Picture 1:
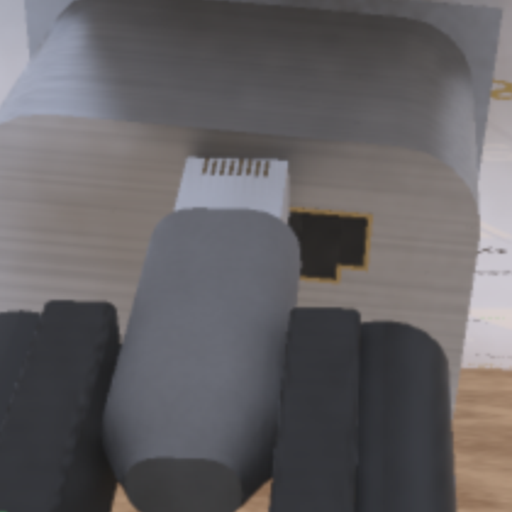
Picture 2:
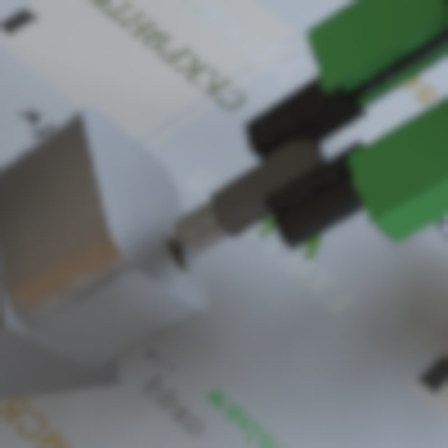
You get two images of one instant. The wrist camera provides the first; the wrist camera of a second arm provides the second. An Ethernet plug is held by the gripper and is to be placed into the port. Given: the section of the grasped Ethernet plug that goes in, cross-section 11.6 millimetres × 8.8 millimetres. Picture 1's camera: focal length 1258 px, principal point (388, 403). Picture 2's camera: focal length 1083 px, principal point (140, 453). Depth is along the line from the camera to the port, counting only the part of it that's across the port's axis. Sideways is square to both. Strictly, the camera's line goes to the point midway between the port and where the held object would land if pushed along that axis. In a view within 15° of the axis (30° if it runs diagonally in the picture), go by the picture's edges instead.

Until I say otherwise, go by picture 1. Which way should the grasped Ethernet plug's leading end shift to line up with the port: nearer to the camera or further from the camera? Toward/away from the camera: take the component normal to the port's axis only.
Further
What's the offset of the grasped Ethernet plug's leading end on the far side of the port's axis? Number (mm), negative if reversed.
-5.4
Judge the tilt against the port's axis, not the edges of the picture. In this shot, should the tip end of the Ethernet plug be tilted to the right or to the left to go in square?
It should be tilted to the right.
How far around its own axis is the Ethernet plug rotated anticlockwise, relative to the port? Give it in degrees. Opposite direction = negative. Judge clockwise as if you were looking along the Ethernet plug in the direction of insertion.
3
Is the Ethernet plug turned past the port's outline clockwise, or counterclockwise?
counterclockwise
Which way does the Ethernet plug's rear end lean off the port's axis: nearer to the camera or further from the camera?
Further
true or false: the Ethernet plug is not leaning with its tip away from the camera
true
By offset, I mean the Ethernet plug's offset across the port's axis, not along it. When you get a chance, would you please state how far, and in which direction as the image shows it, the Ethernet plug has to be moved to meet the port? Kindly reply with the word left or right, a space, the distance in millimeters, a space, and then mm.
right 10.3 mm
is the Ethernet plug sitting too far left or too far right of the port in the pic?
too far left
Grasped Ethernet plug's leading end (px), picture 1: (239, 182)
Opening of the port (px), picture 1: (316, 238)
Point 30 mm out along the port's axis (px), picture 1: (294, 388)
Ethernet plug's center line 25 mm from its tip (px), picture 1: (216, 309)
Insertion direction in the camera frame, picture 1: [0.03, -0.61, 0.79]
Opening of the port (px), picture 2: (178, 254)
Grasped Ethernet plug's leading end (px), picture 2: (184, 238)
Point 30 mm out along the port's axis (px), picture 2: (258, 206)
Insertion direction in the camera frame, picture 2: [-0.79, 0.40, 0.46]
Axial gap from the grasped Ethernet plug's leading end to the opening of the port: 0.4 mm
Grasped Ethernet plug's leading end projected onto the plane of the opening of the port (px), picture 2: (183, 239)
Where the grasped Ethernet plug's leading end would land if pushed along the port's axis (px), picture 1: (239, 181)
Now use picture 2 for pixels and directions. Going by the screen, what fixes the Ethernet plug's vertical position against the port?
Bring it lower
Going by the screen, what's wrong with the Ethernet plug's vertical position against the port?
It's high
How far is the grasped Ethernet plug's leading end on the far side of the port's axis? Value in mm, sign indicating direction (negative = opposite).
11.2
